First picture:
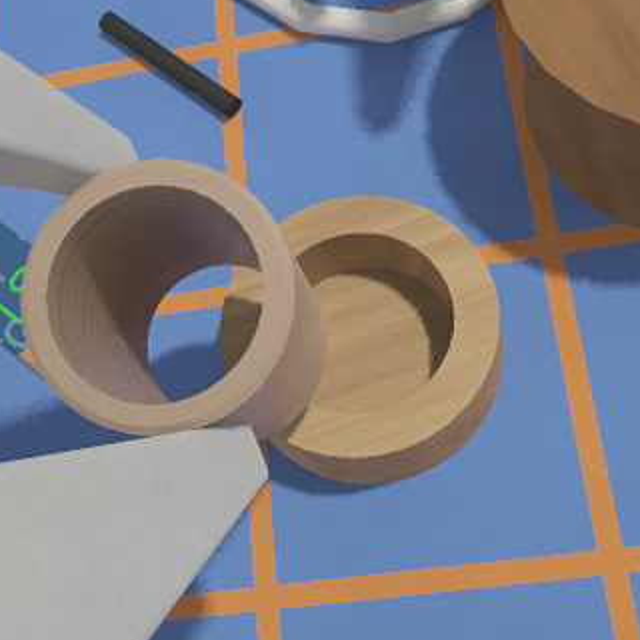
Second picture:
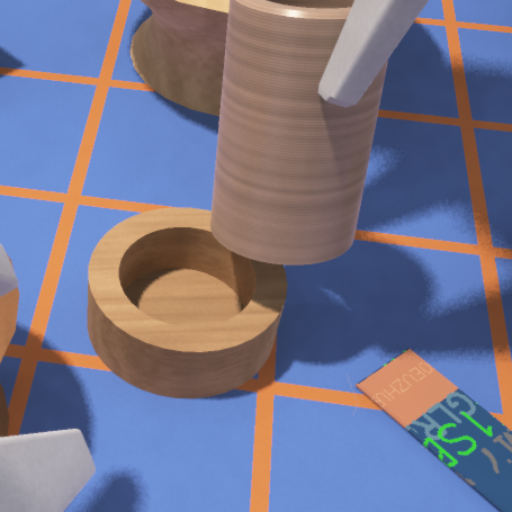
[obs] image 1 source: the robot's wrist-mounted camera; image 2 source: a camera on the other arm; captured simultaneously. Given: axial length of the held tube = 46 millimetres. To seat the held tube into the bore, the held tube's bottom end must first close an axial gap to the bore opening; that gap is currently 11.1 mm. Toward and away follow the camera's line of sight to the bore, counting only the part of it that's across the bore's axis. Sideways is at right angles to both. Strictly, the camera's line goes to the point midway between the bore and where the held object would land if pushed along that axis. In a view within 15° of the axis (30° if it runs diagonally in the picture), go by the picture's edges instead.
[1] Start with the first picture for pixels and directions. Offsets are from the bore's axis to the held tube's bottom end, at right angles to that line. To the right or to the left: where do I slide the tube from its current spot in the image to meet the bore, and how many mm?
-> To the right, 18.0 mm
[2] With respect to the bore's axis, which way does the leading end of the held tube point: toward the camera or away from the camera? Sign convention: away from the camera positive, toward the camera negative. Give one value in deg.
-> 15
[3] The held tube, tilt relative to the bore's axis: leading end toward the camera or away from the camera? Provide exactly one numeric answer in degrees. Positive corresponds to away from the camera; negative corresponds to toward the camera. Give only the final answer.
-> 15
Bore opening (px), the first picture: (355, 320)
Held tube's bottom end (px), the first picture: (225, 344)
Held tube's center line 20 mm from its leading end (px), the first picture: (200, 326)
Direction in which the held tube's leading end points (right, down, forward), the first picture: [0.15, 0.16, 0.98]
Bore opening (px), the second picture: (187, 274)
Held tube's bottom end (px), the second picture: (281, 228)
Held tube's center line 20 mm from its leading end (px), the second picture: (294, 134)
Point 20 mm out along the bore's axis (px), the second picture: (197, 202)
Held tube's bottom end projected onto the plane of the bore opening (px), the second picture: (271, 267)
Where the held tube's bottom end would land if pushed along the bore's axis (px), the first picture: (243, 370)
